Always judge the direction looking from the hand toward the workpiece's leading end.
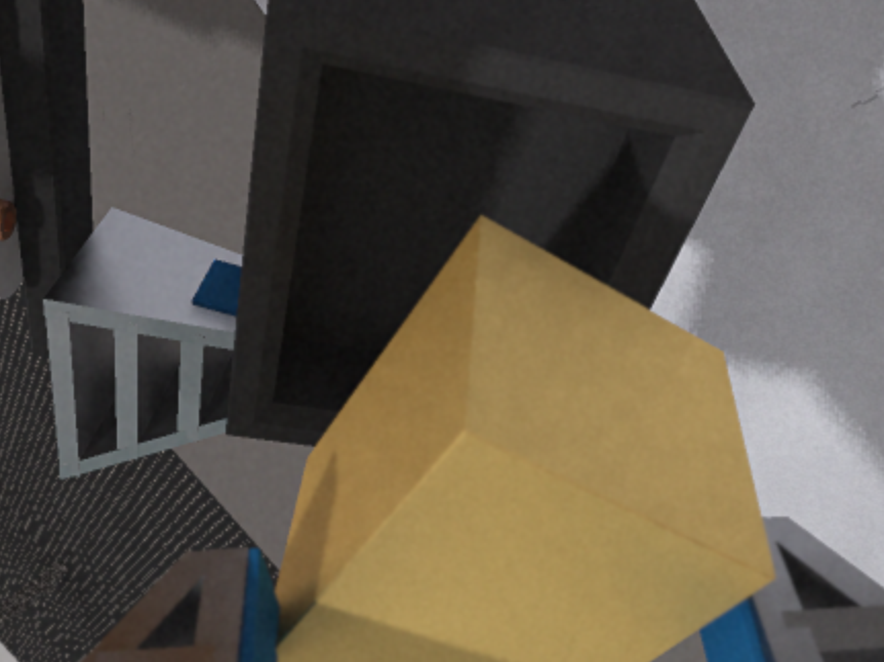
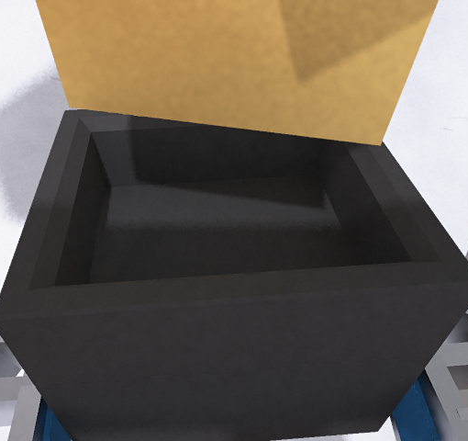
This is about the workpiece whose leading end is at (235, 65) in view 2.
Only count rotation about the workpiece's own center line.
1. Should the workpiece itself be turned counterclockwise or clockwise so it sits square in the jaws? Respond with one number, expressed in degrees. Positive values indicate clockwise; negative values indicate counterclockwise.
-32

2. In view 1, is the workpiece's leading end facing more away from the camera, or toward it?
away

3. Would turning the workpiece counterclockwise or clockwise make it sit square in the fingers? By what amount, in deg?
counterclockwise, 32°
